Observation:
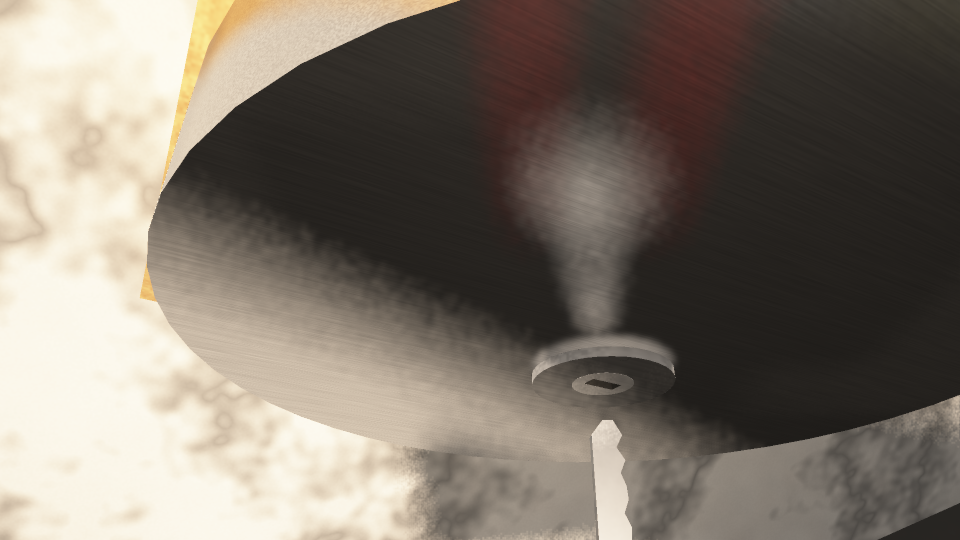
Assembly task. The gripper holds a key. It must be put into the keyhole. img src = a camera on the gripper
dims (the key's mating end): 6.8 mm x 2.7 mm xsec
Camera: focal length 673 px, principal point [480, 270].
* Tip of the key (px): [606, 422]
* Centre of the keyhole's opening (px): [602, 384]
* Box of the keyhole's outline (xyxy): [583, 378, 621, 389]
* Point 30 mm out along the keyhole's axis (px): [615, 537]
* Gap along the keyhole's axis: 8.1 mm
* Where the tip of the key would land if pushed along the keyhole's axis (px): [603, 383]
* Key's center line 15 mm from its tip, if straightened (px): [612, 499]
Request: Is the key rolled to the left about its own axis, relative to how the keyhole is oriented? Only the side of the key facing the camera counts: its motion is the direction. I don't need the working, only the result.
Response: Yes
